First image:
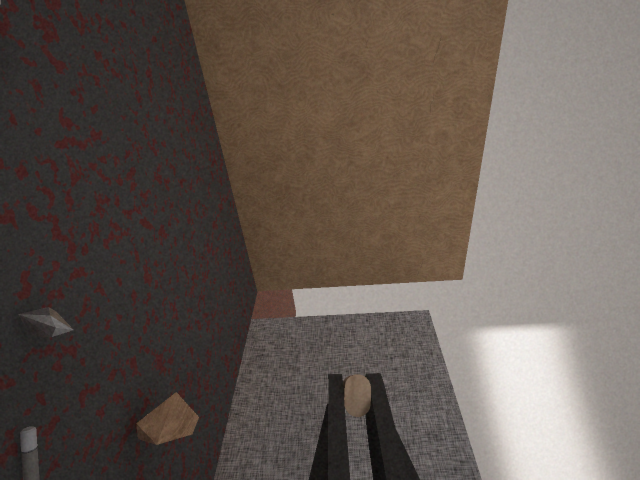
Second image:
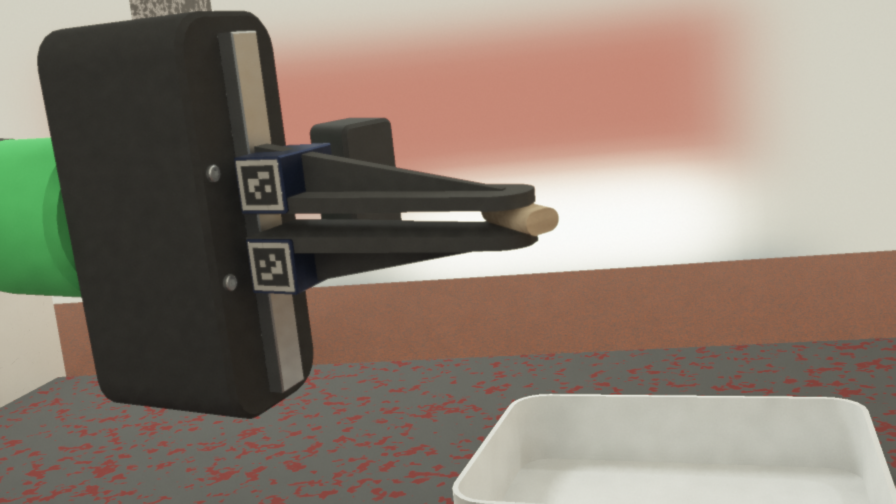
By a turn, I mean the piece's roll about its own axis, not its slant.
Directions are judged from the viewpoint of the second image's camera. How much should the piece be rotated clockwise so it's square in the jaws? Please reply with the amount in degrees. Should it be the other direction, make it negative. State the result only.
+5
